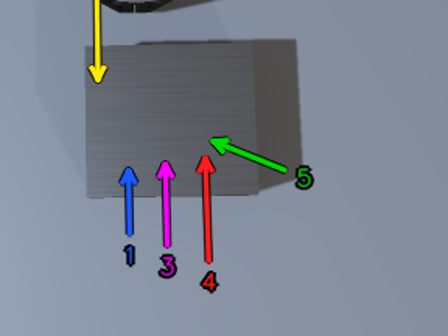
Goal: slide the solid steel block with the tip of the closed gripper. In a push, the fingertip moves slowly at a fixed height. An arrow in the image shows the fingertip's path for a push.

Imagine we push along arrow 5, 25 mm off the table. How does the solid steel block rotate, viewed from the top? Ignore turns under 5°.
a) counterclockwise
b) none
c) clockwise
b

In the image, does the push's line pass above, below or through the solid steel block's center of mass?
Through it

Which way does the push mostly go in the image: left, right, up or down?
left
